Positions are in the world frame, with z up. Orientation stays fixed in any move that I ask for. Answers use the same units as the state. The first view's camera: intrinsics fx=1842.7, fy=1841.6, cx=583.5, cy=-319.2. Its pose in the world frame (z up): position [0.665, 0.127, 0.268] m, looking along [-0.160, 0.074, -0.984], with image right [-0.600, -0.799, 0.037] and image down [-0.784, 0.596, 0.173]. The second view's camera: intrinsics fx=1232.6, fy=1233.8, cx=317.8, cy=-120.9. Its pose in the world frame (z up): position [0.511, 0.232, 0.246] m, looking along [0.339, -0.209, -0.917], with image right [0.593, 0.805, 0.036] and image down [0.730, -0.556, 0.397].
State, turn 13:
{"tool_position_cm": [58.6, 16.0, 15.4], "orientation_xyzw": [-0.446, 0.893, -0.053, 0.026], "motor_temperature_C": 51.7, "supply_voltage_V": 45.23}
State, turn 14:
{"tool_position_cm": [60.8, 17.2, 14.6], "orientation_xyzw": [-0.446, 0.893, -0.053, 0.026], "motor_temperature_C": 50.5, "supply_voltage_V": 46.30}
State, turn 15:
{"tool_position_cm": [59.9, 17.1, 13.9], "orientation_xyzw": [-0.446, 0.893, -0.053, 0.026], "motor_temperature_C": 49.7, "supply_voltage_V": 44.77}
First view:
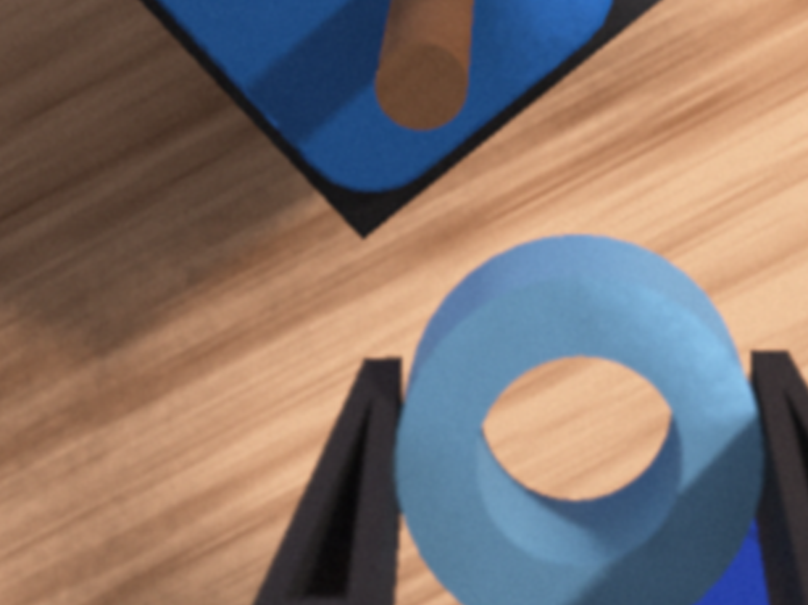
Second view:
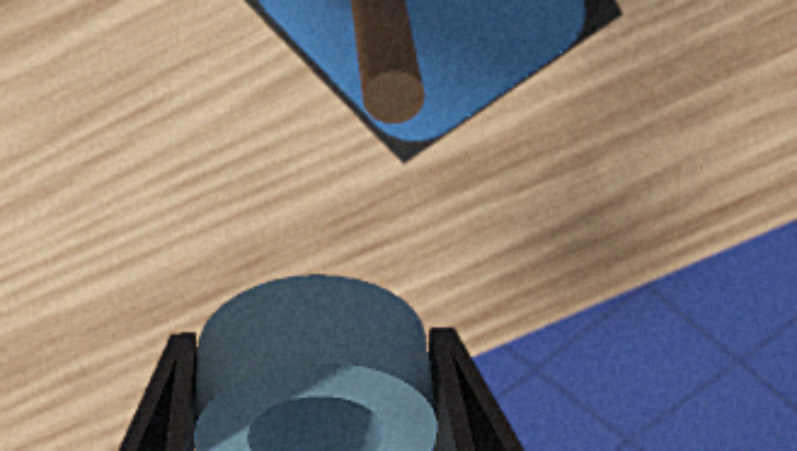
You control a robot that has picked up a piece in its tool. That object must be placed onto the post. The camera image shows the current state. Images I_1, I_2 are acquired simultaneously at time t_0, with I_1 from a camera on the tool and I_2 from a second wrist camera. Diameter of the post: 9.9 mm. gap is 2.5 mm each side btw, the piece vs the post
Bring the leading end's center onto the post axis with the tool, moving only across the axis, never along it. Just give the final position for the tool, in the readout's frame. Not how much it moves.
[61.0, 18.1, 13.9]

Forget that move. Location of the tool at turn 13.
[58.6, 16.0, 15.4]

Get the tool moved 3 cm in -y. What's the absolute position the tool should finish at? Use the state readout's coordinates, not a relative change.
[59.9, 14.1, 13.9]
